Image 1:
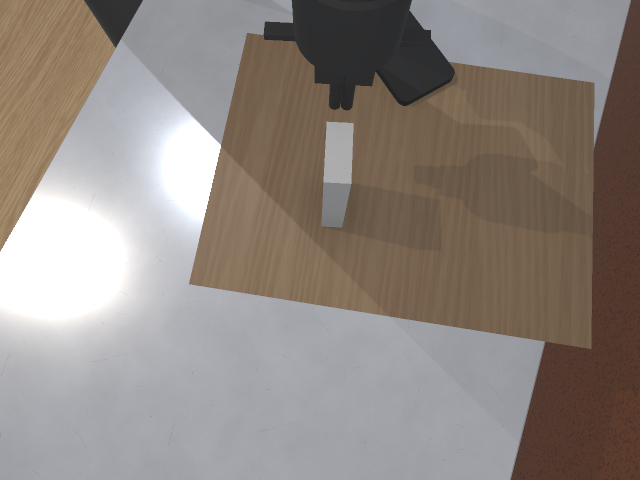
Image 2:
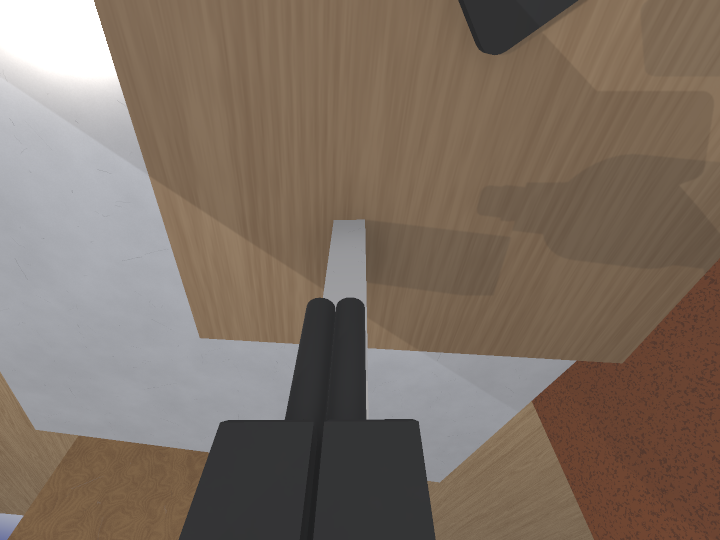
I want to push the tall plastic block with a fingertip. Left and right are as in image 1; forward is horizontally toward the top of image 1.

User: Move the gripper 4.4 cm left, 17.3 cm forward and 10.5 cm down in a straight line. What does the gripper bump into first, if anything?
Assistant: Nothing
